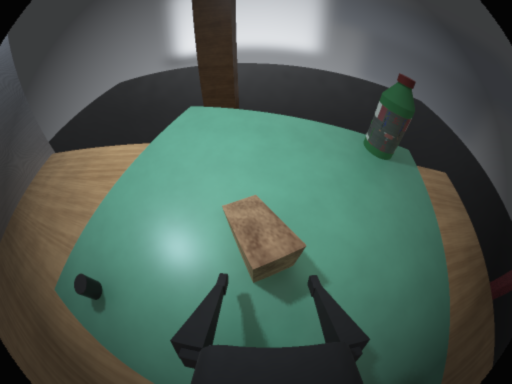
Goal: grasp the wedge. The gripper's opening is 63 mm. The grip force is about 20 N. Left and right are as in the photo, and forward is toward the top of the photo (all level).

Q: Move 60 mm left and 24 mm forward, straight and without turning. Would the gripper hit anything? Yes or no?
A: Yes

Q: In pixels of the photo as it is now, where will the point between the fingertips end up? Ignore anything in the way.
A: [197, 250]

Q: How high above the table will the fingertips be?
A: 24 mm

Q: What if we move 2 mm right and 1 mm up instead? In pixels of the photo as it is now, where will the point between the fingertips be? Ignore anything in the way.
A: [271, 280]

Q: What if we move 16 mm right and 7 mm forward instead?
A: [288, 271]
